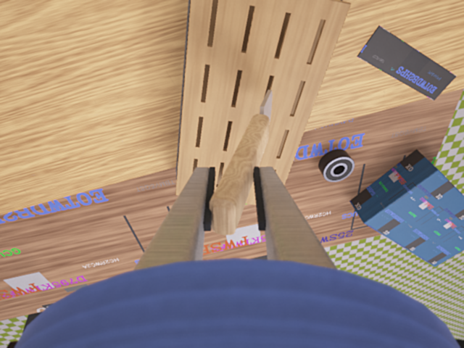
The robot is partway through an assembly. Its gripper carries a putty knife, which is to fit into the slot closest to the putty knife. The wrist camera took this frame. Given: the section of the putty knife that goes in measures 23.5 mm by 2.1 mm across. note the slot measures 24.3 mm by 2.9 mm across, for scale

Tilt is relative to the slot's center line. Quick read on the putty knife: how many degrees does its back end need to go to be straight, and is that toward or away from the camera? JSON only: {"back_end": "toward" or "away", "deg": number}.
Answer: {"back_end": "away", "deg": 6}
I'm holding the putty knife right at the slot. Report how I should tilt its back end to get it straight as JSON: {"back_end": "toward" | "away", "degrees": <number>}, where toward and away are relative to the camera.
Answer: {"back_end": "away", "degrees": 6}
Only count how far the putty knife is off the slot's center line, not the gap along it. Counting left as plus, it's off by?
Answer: -1.0 mm
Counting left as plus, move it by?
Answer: 1.0 mm
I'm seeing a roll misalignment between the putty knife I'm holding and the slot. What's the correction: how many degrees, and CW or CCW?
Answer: 10° CW
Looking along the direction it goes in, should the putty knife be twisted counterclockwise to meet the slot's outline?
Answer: No.
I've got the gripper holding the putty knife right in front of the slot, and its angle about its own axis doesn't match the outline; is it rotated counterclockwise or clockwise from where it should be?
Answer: It's rotated 10° counterclockwise from where it should be.
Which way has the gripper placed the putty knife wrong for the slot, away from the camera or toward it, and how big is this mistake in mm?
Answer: Away from the camera, 1.8 mm.
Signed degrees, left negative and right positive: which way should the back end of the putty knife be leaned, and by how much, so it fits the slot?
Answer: +14°
